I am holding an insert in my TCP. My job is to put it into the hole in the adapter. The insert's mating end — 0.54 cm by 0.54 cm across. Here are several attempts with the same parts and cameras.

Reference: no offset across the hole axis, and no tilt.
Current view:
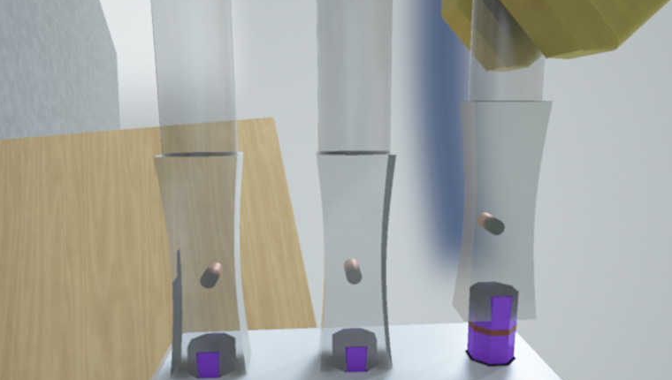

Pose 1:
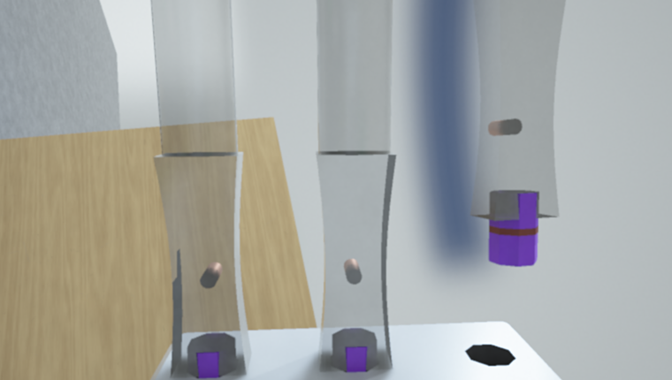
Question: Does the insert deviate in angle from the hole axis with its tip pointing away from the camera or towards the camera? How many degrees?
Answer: Towards, 4 degrees
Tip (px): [512, 261]
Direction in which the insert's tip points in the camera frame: [0.01, 0.99, 0.11]

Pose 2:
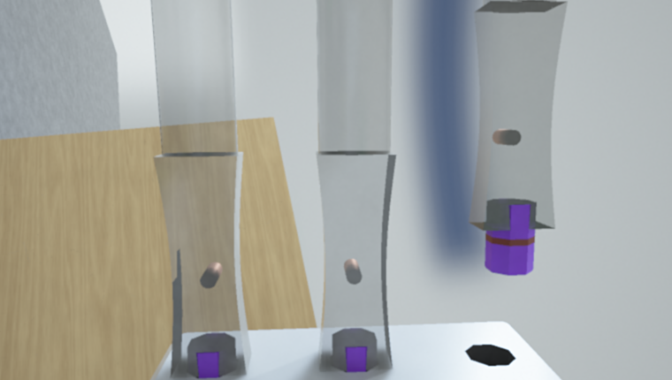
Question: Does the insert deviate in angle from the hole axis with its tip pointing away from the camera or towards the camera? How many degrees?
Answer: Towards, 2 degrees
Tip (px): [508, 269]
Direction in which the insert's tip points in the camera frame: [0.01, 0.99, 0.16]

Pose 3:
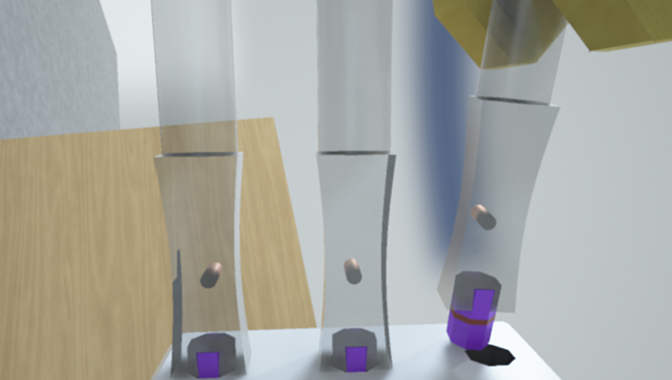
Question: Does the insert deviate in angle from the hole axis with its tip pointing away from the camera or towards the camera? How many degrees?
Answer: Away, 5 degrees
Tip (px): [467, 338]
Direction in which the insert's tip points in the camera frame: [-0.09, 0.95, 0.31]

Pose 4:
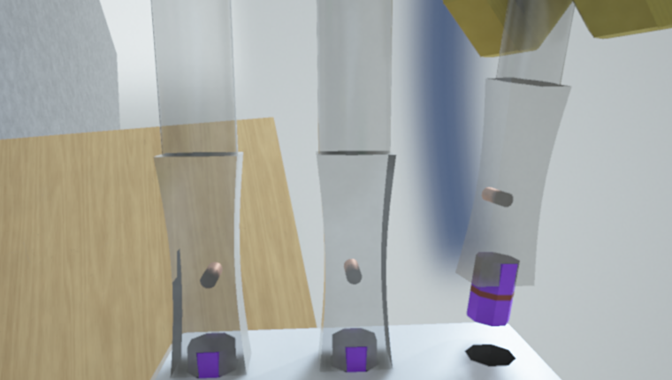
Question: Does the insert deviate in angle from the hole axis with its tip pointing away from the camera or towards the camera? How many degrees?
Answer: Towards, 2 degrees
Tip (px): [487, 318]
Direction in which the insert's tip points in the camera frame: [-0.11, 0.98, 0.19]

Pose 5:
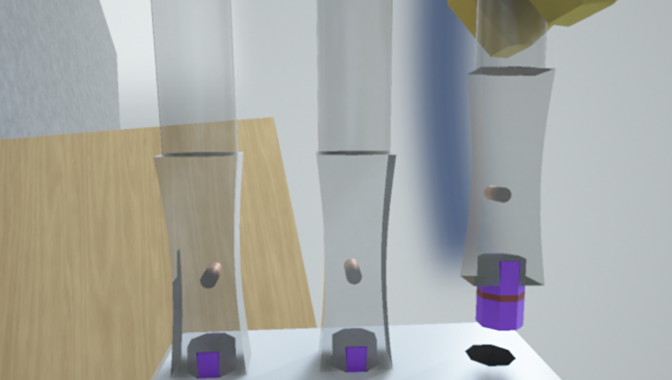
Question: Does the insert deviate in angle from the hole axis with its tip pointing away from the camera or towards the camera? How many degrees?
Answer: Towards, 6 degrees
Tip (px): [498, 324]
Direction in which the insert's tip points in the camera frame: [-0.01, 1.00, 0.09]

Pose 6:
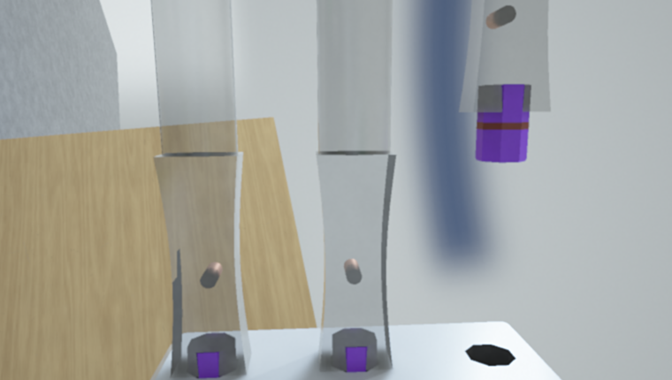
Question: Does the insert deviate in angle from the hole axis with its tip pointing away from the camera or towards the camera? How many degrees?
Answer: 0 degrees
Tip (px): [500, 160]
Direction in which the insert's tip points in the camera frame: [0.01, 0.98, 0.19]

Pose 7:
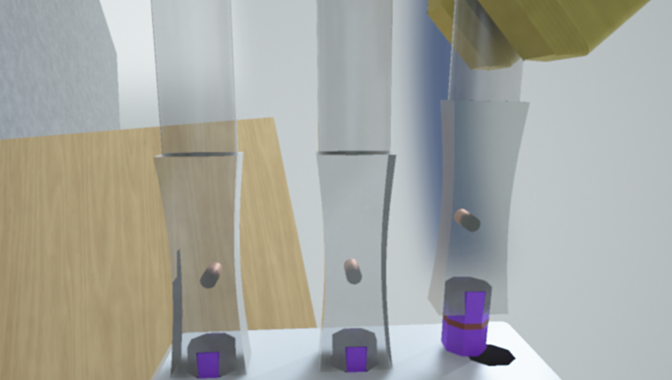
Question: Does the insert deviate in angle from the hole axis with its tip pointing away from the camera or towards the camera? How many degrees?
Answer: Away, 1 degree
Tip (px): [463, 346]
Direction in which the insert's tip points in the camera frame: [-0.02, 0.98, 0.21]
